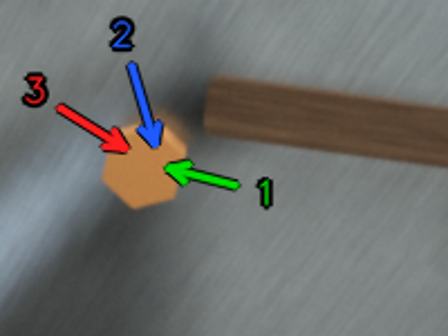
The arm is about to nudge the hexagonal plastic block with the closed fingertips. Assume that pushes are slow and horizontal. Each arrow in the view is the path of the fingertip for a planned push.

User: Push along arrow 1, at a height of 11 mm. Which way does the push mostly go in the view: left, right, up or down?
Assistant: left

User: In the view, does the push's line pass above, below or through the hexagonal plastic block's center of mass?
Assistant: Through it

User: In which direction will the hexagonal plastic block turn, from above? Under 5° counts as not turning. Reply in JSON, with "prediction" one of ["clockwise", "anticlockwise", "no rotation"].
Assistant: {"prediction": "no rotation"}
